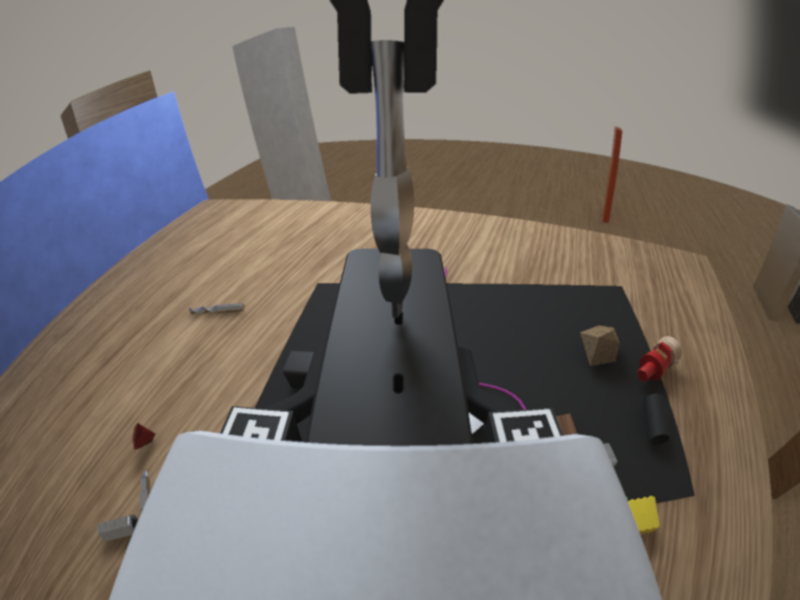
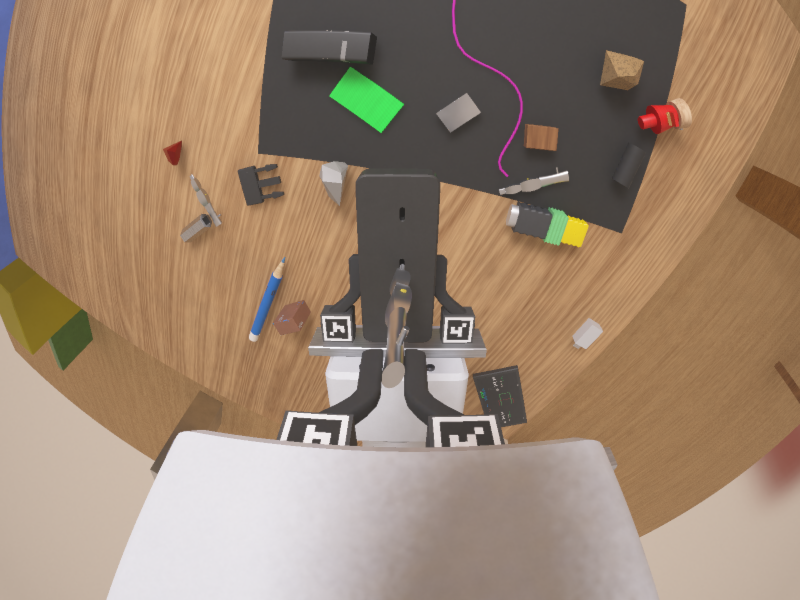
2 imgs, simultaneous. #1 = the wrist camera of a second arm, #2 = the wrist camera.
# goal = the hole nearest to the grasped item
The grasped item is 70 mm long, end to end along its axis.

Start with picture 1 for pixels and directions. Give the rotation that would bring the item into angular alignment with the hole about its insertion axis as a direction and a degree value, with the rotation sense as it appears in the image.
anticlockwise 19 deg
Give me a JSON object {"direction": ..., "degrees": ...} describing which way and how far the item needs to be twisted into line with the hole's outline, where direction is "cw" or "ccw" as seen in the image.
{"direction": "ccw", "degrees": 19}
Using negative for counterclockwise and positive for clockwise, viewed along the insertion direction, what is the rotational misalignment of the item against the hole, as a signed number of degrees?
+19°
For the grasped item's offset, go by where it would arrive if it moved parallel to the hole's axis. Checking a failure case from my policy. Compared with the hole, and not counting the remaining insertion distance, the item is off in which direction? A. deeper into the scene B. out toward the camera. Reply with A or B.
B
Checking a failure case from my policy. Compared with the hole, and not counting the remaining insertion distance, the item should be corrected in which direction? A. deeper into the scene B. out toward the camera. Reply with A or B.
A
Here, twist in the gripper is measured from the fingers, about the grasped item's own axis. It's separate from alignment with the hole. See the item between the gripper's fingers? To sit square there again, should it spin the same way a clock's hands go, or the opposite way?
It should spin the opposite way to a clock's hands, by 19°.
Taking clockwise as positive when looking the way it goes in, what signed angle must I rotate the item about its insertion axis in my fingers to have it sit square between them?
-19°
